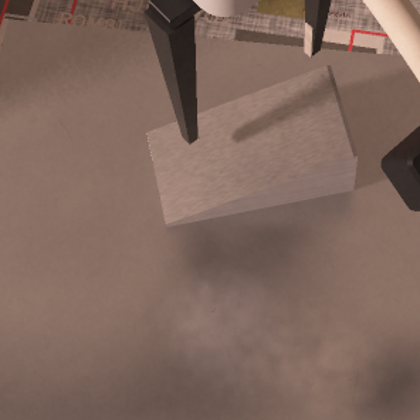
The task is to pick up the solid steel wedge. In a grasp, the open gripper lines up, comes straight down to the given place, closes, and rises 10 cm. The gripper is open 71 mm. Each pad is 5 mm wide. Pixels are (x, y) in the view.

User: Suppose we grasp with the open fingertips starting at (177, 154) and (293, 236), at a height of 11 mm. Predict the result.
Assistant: It slips out of the fingers as they lift.
